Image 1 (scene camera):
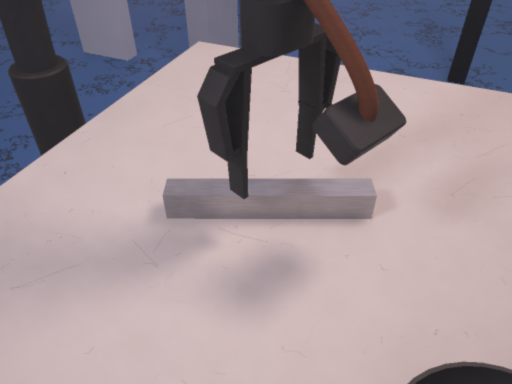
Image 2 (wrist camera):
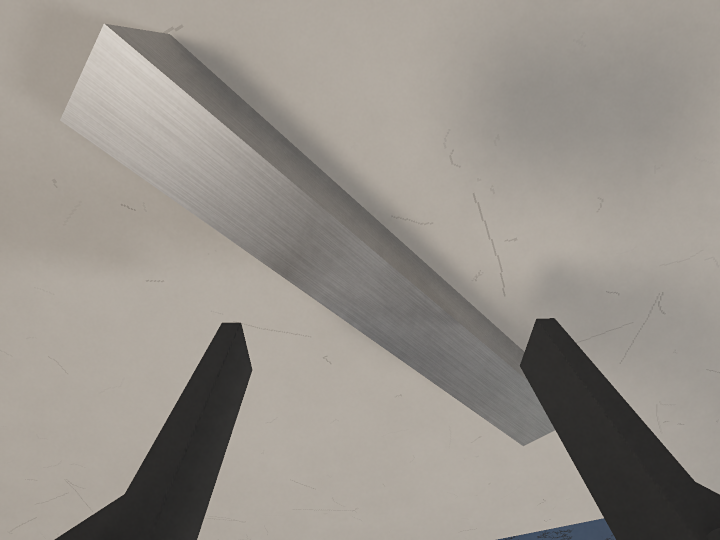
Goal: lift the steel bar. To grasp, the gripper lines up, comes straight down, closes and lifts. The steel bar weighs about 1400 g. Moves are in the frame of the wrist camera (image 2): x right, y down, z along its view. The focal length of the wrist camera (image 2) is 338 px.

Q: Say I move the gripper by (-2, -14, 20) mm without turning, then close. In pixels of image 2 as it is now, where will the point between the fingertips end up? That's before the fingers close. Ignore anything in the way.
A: (377, 295)

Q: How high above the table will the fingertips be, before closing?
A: 25 mm

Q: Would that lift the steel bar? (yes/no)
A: no
